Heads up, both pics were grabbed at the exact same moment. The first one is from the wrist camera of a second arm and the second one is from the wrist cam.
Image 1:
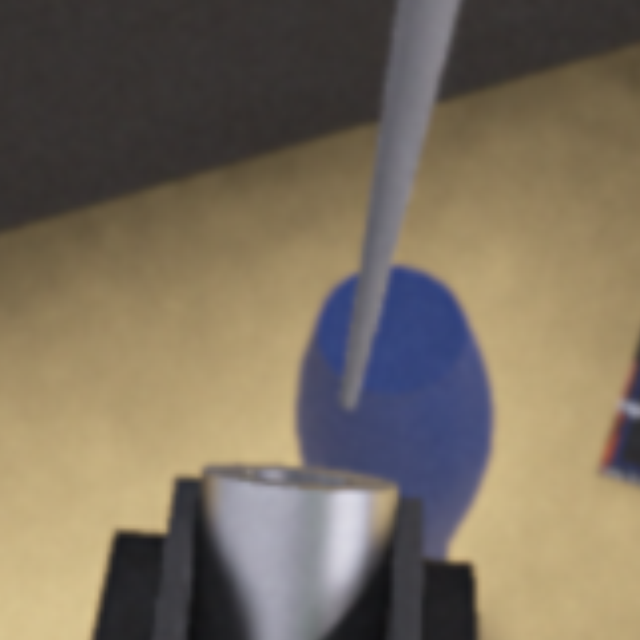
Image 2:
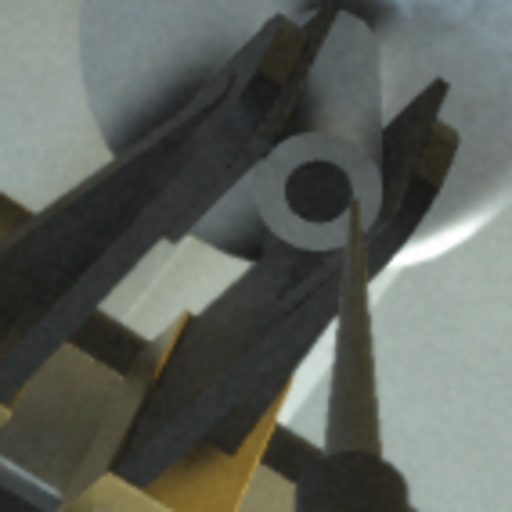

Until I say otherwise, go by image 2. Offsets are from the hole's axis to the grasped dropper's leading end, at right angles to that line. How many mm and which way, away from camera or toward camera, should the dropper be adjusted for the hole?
1 mm away from the camera.

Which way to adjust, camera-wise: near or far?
Far.

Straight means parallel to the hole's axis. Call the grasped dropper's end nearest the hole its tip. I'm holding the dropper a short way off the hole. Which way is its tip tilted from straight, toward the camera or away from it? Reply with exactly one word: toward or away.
toward

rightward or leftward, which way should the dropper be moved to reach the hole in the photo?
leftward
